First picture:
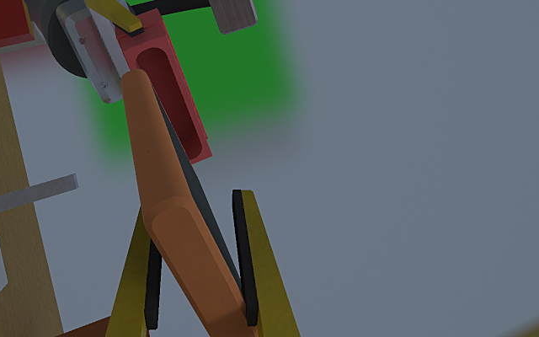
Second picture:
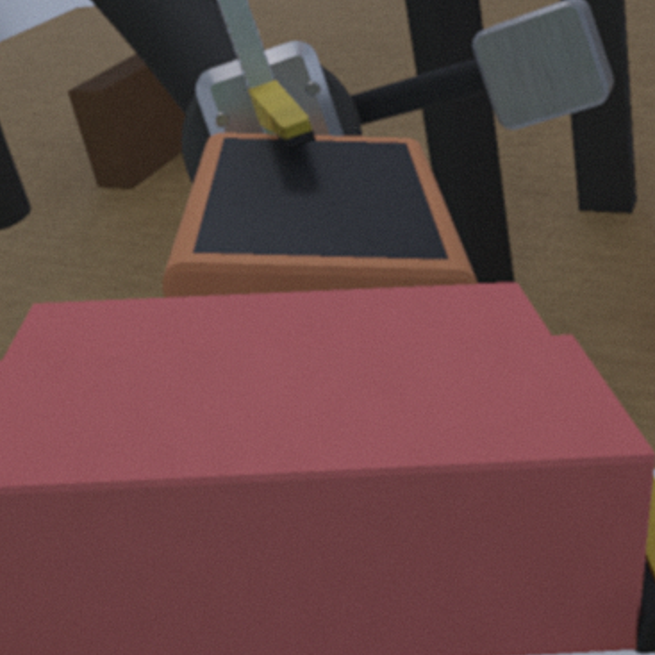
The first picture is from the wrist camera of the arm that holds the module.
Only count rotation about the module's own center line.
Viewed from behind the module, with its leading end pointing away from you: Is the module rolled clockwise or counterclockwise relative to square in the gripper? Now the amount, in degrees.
21° counterclockwise

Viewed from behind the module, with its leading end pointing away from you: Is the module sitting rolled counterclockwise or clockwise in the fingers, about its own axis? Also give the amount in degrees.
21° counterclockwise

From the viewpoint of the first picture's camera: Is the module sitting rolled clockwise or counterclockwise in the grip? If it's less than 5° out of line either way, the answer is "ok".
Counterclockwise

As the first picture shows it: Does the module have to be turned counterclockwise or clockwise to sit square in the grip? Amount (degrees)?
21° clockwise
